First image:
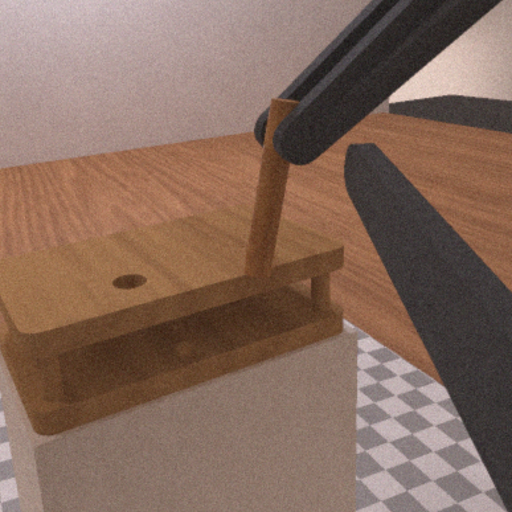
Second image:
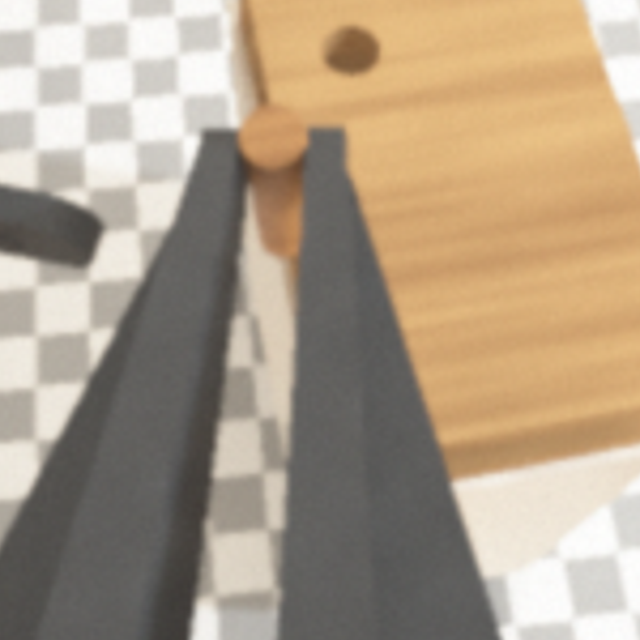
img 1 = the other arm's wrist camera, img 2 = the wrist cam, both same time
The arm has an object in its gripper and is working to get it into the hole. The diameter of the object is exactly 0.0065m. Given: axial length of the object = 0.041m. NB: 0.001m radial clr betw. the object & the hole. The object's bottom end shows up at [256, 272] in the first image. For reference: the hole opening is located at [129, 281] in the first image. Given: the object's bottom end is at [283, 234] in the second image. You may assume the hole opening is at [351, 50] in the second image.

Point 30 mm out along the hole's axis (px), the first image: [117, 160]
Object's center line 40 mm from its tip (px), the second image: [273, 138]
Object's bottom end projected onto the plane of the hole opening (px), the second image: [283, 236]
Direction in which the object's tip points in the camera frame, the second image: [0.01, 0.25, 0.97]
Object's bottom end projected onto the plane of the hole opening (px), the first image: [256, 275]
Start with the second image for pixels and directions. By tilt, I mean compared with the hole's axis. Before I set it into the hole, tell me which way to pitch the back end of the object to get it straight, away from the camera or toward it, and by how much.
Away from the camera by 11°
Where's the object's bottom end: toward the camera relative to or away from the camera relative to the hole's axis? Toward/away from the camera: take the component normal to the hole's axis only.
Toward
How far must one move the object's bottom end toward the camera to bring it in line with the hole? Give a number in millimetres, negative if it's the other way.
-30
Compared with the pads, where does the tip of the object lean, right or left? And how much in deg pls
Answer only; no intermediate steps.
Left, 1°
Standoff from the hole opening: 1 mm
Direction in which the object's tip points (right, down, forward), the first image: [-0.12, 0.96, 0.24]
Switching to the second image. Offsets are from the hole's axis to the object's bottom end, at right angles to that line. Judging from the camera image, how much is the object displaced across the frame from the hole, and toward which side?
8 mm toward the left
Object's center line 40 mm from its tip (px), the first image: [285, 104]
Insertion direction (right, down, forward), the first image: [0.08, 0.96, 0.27]
